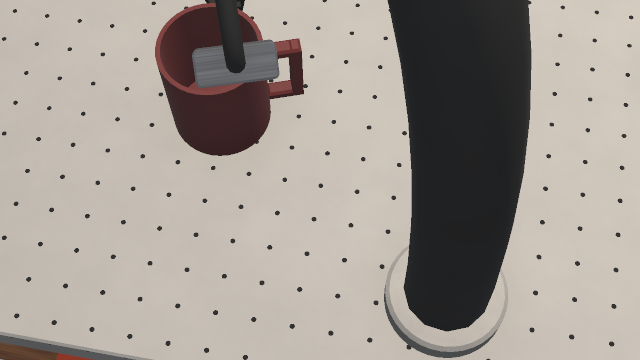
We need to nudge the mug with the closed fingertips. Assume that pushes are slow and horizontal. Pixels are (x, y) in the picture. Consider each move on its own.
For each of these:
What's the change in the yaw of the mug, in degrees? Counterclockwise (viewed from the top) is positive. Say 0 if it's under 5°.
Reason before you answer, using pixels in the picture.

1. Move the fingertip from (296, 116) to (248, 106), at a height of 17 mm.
Center of mass: (225, 85)
The line of the push goes through the center of mass.
That leaves almost no lever to turn it.
Answer: 0

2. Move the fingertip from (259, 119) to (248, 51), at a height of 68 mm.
Center of mass: (225, 85)
Looking along the push, its line passes 22 mm right of the center of mass.
Pushing on the right turns it counterclockwise.
Answer: 33

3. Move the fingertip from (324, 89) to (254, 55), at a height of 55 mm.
Center of mass: (225, 85)
Looking along the push, its line passes 28 mm right of the center of mass.
Pushing on the right turns it counterclockwise.
Answer: 29

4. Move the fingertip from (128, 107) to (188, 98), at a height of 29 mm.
Center of mass: (225, 85)
Looking along the push, its line passes 1 mm left of the center of mass.
That leaves almost no lever to turn it.
Answer: 0

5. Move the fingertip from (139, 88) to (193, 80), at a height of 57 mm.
Center of mass: (225, 85)
The line of the push goes through the center of mass.
That leaves almost no lever to turn it.
Answer: 0
